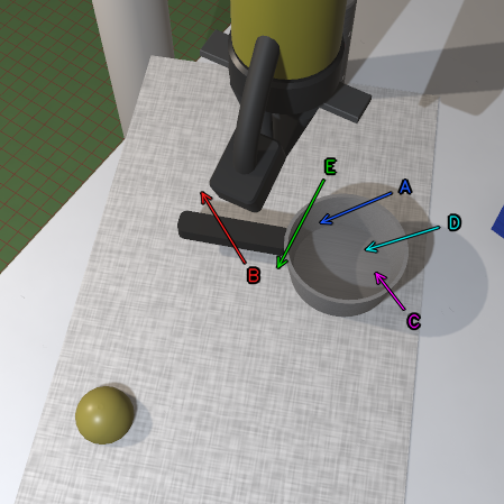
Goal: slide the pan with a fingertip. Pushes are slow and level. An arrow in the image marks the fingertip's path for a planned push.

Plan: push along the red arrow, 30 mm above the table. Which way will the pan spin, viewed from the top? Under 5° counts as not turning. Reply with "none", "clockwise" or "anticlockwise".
clockwise
